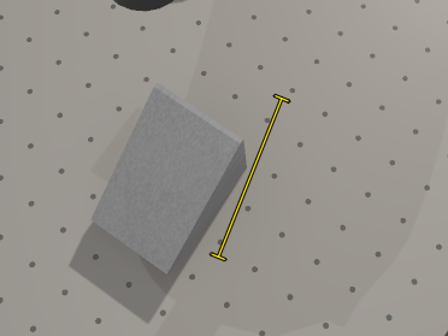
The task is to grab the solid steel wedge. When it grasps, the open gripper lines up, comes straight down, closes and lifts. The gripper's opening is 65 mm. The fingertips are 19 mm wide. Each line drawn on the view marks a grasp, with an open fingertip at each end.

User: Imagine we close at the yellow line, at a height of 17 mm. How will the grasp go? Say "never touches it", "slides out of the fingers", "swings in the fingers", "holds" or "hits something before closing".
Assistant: slides out of the fingers
